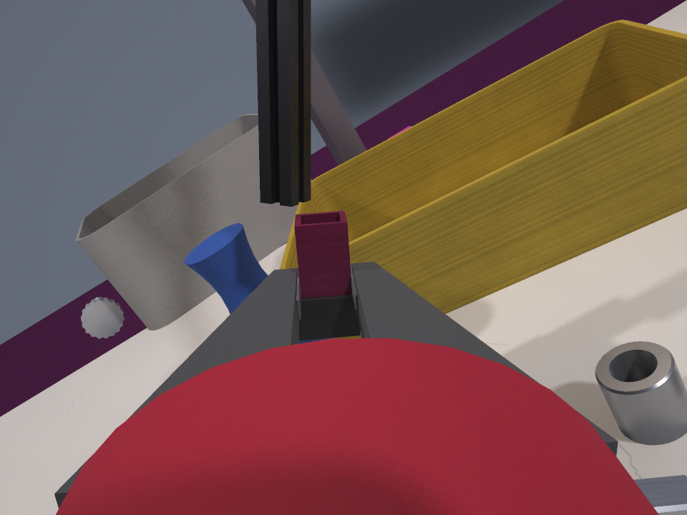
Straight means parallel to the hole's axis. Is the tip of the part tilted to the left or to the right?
The tip is tilted to the left.
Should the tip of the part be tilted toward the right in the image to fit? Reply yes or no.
yes
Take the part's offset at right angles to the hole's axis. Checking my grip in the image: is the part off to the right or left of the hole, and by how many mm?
Left, 9 mm
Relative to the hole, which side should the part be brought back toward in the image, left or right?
Right
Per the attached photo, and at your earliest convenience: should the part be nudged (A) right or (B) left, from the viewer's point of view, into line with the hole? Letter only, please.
A
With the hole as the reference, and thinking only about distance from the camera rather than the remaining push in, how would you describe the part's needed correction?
Further from the camera
